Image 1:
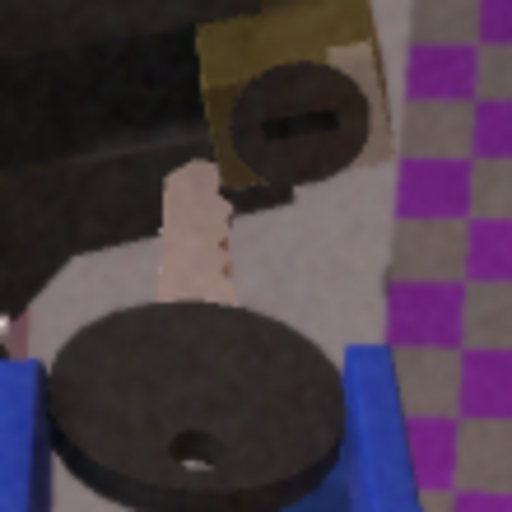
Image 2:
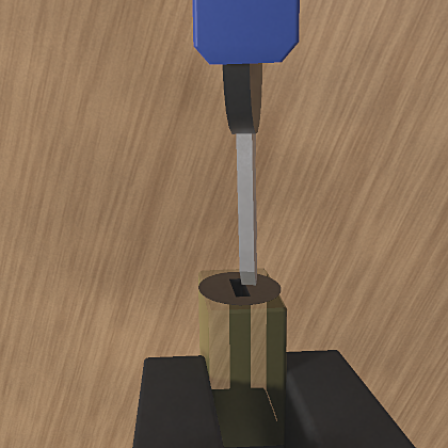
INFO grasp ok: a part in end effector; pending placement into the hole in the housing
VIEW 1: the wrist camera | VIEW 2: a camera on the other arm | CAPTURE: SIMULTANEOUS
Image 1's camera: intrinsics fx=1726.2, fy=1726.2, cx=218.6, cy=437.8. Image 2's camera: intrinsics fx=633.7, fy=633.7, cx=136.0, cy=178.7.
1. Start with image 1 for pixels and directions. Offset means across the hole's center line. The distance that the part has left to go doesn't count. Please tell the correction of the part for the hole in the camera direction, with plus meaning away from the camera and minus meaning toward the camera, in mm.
-1 mm
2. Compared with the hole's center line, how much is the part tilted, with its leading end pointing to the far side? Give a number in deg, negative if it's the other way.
1
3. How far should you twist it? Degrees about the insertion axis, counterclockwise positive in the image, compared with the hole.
+15
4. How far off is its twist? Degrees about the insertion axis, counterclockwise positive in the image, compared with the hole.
-15
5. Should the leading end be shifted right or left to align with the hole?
right
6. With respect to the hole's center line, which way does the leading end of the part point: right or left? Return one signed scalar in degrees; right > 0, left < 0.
3
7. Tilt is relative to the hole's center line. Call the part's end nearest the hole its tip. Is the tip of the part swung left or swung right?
It's swung right.
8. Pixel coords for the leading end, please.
[203, 171]
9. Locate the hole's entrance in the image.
[300, 125]
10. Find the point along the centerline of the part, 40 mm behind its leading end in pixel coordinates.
[194, 480]
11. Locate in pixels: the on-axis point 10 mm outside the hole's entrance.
[308, 187]
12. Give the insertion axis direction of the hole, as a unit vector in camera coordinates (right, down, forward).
[-0.04, -0.66, 0.75]
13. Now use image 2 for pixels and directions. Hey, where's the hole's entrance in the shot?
[239, 287]
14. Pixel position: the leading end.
[249, 281]
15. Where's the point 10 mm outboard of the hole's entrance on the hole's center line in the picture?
[239, 225]
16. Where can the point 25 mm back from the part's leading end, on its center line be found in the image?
[245, 101]
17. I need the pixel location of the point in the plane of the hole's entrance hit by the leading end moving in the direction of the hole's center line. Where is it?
[249, 313]
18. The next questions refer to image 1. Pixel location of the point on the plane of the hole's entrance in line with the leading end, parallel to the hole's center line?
[201, 142]
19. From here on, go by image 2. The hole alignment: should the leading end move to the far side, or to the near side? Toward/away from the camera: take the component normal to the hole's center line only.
far side
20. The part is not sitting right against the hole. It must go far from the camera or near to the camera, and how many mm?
Far from the camera, by 9 mm.
